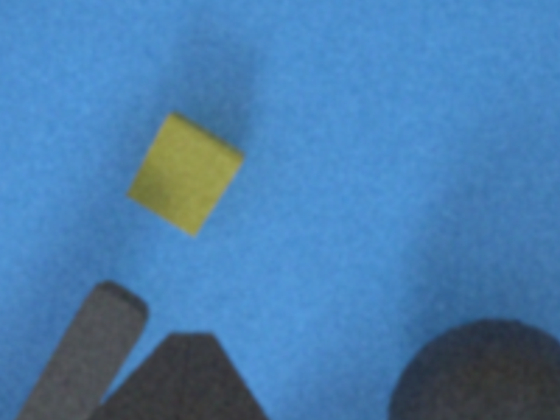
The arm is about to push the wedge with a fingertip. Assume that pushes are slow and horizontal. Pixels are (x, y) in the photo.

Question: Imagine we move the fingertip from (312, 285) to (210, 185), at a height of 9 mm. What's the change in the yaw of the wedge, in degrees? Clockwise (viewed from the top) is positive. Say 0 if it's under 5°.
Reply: 0
